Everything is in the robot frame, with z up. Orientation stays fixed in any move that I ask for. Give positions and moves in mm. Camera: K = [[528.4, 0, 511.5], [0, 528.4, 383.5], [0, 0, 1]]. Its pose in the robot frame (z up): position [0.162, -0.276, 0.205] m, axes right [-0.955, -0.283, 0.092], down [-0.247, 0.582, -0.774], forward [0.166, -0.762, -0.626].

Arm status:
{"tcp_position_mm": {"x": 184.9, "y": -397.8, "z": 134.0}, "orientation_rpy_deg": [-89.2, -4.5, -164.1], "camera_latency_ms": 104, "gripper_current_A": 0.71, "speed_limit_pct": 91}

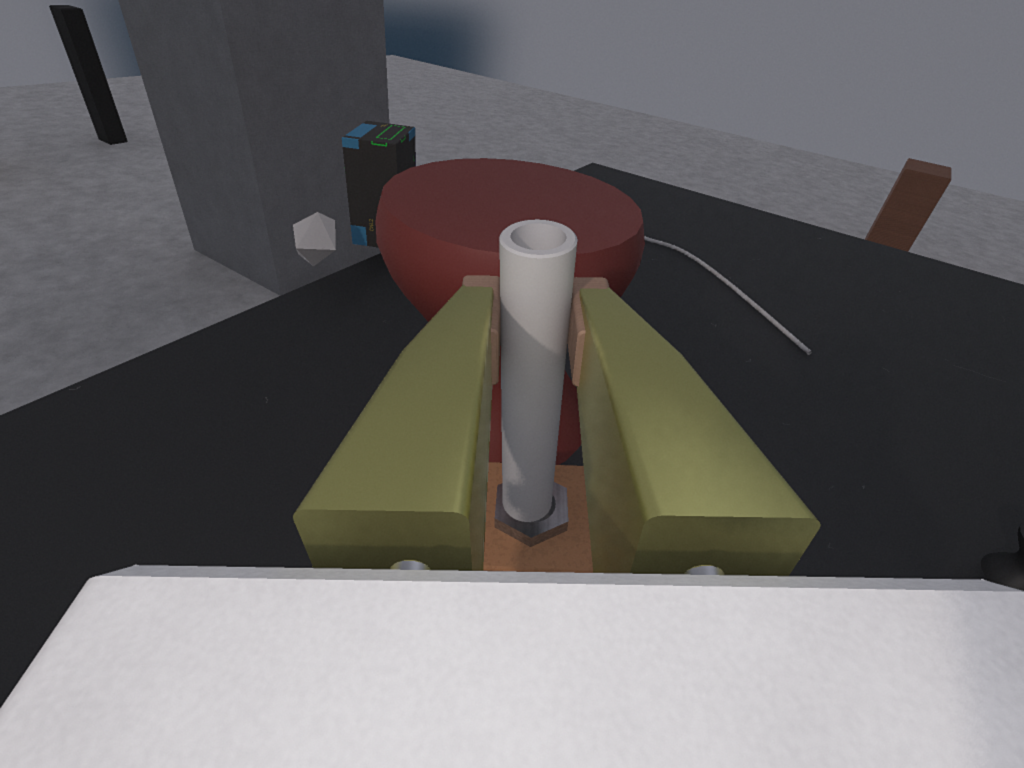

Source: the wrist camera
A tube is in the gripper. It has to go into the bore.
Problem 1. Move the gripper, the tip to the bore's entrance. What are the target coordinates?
{"x": 183.9, "y": -405.0, "z": 124.7}
